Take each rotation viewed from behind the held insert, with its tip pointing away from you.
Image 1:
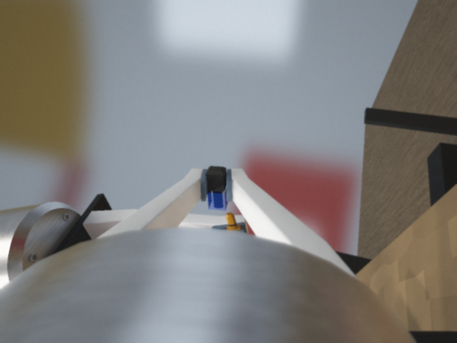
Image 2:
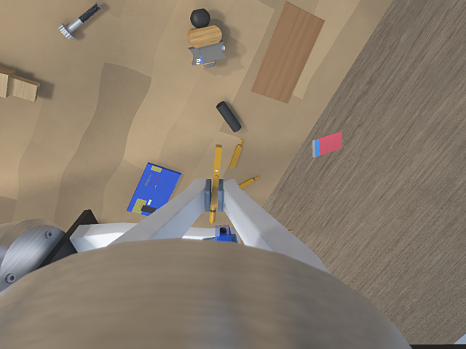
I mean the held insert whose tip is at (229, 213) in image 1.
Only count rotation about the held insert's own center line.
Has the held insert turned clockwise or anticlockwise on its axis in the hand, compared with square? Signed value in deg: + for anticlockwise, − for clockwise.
+0.4
